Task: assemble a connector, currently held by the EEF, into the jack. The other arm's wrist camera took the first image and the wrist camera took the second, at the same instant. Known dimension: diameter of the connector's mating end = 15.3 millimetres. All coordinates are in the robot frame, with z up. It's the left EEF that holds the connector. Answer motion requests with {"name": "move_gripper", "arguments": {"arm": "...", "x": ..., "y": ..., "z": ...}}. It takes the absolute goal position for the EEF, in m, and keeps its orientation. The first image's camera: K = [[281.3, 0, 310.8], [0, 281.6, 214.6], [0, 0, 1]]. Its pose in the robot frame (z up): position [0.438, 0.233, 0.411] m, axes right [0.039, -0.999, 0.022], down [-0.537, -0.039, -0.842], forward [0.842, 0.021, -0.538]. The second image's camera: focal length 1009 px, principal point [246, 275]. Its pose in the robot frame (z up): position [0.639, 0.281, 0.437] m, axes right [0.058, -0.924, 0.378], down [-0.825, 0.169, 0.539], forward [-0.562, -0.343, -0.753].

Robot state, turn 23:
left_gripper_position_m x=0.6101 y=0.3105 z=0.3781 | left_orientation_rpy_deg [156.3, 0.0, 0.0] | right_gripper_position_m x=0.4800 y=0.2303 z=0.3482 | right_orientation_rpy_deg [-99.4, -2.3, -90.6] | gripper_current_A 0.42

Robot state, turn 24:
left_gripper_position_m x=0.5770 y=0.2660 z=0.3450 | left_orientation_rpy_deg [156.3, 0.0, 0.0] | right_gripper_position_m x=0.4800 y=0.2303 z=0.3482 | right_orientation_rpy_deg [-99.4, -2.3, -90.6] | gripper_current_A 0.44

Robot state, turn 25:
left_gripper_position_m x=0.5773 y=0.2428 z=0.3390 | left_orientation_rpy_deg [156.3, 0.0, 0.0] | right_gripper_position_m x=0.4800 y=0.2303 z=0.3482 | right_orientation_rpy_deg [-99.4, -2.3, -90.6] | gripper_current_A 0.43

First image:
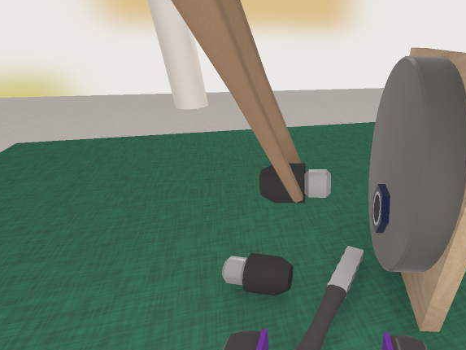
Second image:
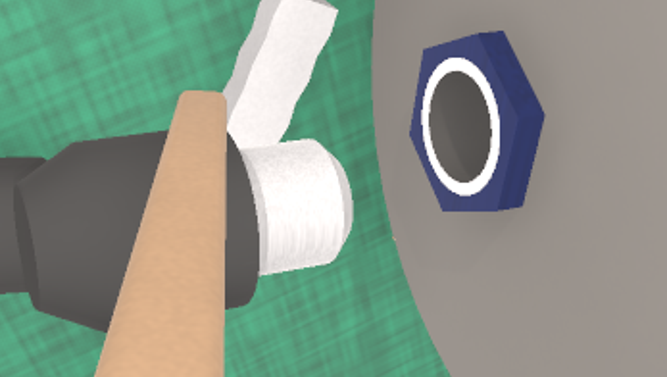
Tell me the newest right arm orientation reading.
[-99.4, -2.3, -90.6]
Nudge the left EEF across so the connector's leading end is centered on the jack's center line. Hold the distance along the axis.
{"name": "move_gripper", "arguments": {"arm": "left", "x": 0.5767, "y": 0.2428, "z": 0.3248}}
